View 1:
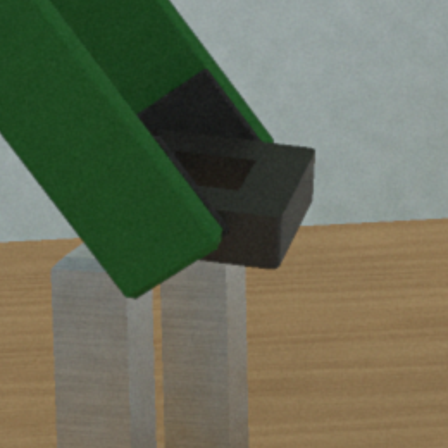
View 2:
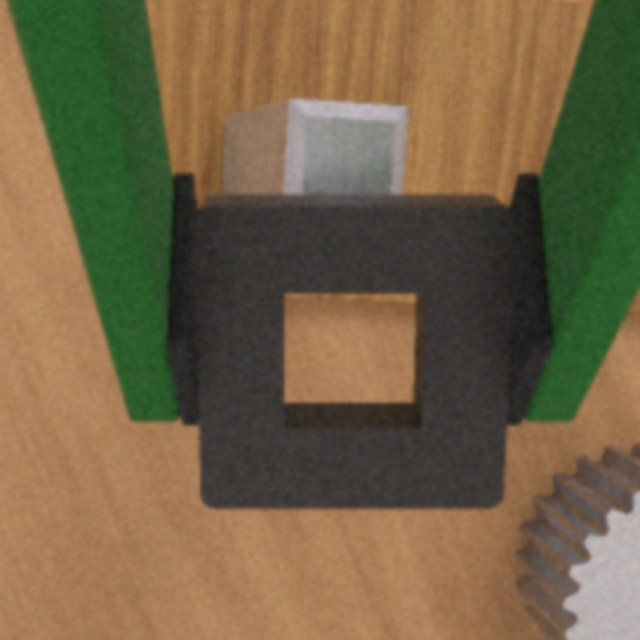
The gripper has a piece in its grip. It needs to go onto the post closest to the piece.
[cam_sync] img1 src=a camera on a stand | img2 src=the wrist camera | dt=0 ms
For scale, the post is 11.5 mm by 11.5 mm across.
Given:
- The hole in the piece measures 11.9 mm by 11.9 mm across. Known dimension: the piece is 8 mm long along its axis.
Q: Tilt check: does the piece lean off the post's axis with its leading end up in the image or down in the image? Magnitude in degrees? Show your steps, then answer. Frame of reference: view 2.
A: Leading end at (349, 340)
10 mm back along its center line: (354, 368)
If it were straight, that would be at (372, 357)
The difference has a component of 11.1 px down in the image
At about 11.69 px/mm, that's 11.1 / 11.69 = 0.9 mm
Its rear end leans asin(0.9 / 10) = 5° that way, so its leading end points up in the image
Answer: up, 5°

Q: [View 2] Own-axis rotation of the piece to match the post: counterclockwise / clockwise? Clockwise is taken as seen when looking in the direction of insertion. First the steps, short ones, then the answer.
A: Across its leading end, its midline runs from (203, 340) to (496, 340)
Matched to the post, that would run from (203, 331) to (495, 349)
So it's rolled about 4° counterclockwise
Answer: clockwise

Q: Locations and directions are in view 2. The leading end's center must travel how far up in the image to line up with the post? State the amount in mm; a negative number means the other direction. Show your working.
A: Leading end at (349, 340), post at (348, 164)
Gap along the axis ≈ 5.1 mm
Pushed straight on, it lands at (339, 332)
Its miss has a component of 168.4 px down in the image
Scale that way ≈ 10.58 px/mm
Offset = 168.4 / 10.58 = 15.9 mm
Answer: 15.9

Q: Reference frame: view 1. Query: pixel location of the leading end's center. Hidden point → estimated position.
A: (205, 222)

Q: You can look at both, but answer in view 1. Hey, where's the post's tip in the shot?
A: (101, 251)

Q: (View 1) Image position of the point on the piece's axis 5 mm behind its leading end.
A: (206, 189)

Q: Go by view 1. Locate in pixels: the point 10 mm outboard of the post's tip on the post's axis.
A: (99, 184)

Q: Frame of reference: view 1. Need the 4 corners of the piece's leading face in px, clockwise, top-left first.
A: (138, 176), (314, 198), (278, 271), (89, 246)

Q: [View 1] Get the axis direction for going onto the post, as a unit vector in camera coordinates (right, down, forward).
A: [0.02, 0.99, 0.17]

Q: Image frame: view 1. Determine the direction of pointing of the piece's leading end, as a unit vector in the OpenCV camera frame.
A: [-0.03, 0.94, 0.33]

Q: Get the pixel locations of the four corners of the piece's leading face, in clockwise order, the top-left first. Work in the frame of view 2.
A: (200, 194), (502, 194), (490, 478), (206, 478)

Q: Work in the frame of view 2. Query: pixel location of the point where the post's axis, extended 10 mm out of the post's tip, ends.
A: (370, 165)

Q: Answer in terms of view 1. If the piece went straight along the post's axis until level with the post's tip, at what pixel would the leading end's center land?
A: (205, 256)
